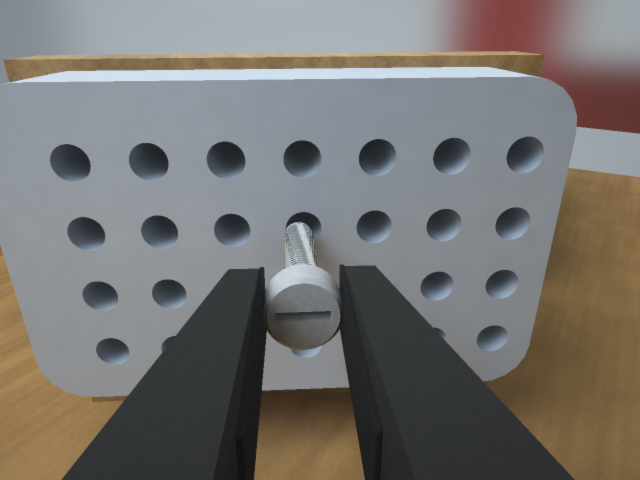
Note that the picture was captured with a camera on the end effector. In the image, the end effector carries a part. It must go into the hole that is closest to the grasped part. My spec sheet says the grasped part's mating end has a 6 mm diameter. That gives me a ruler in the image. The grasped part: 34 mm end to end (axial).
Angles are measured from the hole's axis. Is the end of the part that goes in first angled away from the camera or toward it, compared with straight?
away
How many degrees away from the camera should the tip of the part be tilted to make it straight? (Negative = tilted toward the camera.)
-5°
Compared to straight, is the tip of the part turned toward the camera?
No
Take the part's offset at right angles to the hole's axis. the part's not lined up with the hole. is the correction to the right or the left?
to the right
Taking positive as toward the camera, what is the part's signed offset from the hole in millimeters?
-1.2 mm
